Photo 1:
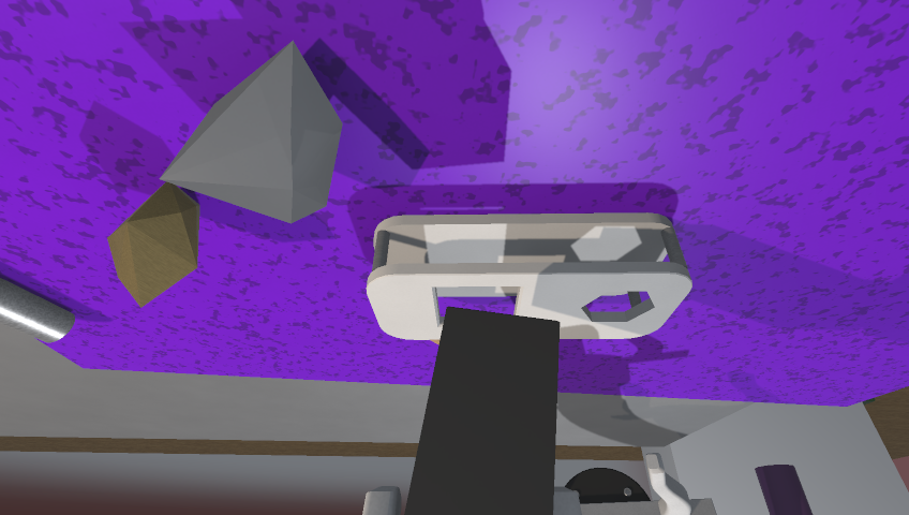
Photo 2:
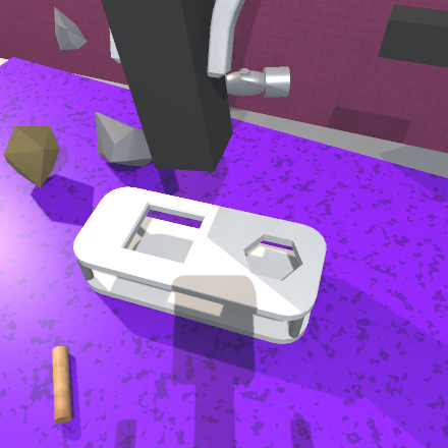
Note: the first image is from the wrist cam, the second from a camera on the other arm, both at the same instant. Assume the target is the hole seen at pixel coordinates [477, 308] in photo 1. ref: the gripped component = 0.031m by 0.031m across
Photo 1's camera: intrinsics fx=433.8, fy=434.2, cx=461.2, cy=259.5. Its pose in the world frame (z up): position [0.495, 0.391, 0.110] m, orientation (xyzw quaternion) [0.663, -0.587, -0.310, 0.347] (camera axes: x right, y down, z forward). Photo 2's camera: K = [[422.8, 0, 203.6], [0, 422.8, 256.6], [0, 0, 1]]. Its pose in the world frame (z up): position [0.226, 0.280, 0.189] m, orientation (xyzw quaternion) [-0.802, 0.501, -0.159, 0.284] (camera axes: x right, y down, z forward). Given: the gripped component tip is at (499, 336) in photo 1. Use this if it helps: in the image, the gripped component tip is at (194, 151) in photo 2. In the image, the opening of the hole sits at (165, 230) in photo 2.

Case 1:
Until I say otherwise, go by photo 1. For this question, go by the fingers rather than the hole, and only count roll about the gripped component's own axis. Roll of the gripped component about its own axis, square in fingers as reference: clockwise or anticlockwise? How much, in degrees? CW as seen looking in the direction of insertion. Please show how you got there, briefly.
Across its tip, its midline runs from (451, 329) to (549, 343)
Square in the fingers, that would run from (451, 329) to (549, 343)
So it's rolled about 0°
Answer: 0°
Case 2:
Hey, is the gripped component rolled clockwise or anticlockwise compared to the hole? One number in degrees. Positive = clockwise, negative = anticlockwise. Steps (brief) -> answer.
Across its tip, its midline runs from (451, 329) to (549, 343)
Matched to the hole, that would run from (451, 329) to (549, 343)
So it's rolled about 0°
Answer: 0
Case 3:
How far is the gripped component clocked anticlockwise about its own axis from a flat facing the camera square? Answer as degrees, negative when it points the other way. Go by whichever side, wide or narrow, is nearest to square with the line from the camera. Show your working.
Across its tip, its midline runs from (451, 329) to (549, 343)
Square to the camera, that would run from (451, 329) to (549, 343)
So it's rolled about 0°
Answer: 0
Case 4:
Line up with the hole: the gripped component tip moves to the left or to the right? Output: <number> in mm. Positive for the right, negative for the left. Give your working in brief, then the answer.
Tip at (499, 336), hole at (477, 308)
Gap along the axis ≈ 27.0 mm
Pushed straight in, it lands at (496, 262)
Its miss has a component of 20.2 px to the right
Scale that way ≈ 2.71 px/mm
Offset = 20.2 / 2.71 = 7.5 mm
Answer: -7.5
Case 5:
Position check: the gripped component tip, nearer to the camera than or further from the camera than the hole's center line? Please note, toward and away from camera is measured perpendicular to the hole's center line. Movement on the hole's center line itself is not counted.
Nearer
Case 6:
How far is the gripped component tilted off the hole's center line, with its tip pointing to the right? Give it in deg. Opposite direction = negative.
+9
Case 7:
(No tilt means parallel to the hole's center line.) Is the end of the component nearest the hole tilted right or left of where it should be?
right
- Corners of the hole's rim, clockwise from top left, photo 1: (434, 288), (520, 287), (514, 326), (439, 326)
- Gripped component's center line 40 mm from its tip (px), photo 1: (482, 481)
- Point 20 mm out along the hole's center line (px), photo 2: (160, 202)
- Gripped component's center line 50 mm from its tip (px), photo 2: (171, 50)
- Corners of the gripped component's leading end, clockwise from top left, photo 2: (178, 132), (231, 135), (213, 172), (156, 168)
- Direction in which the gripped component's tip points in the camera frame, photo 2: [0.17, 0.65, 0.74]
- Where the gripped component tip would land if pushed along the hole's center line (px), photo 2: (197, 191)
